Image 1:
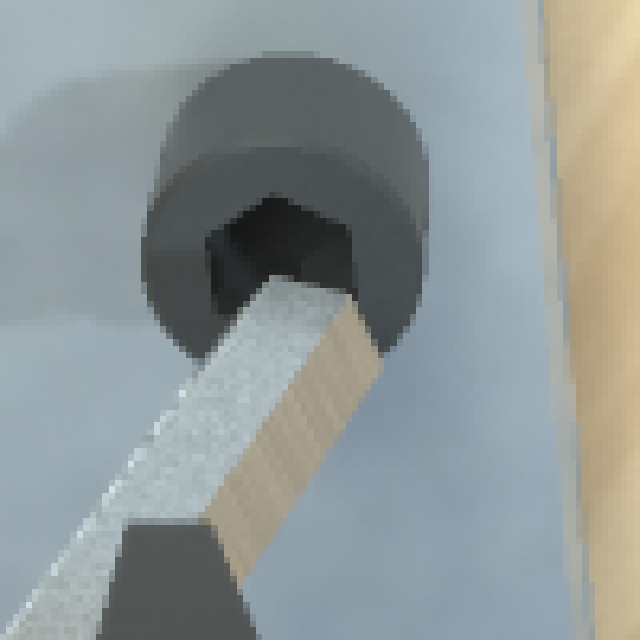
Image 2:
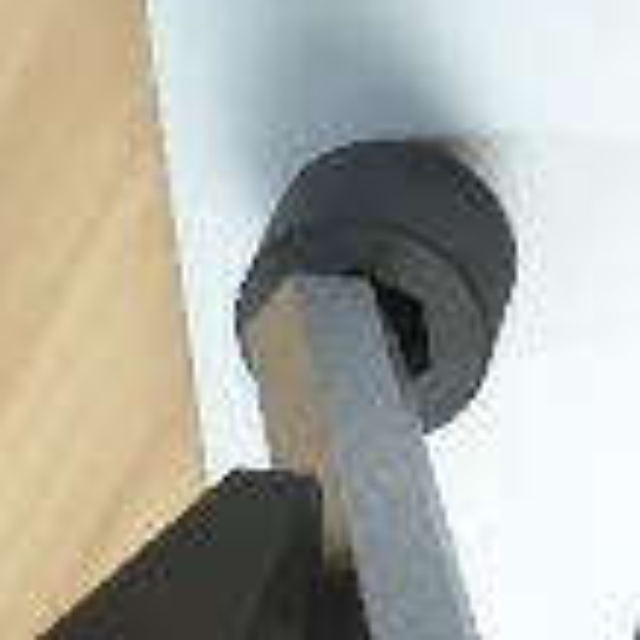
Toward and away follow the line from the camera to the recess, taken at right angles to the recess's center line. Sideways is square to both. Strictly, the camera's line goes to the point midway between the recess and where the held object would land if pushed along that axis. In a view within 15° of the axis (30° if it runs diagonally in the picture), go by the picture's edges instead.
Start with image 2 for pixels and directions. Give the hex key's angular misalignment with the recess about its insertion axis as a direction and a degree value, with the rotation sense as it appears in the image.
anticlockwise 19 deg

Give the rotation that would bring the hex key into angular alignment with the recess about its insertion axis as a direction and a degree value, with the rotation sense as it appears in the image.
clockwise 19 deg

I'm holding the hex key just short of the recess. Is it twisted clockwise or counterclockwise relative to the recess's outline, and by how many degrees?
Counterclockwise, 19 degrees.

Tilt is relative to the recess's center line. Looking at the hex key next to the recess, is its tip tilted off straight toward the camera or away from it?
Its tip is tilted off away from the camera.

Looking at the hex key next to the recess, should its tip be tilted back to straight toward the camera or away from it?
Its tip should be tilted back toward the camera.

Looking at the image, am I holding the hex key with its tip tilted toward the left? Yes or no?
Yes

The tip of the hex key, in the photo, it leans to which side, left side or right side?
left

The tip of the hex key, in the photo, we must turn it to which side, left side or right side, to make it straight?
right

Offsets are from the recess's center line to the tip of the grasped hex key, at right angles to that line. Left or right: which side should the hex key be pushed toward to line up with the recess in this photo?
right

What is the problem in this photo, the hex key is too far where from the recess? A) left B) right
A

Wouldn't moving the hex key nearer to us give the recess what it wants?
No

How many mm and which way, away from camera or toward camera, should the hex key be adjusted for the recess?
1 mm away from the camera.

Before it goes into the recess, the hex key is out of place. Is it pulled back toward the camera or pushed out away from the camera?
Pulled back
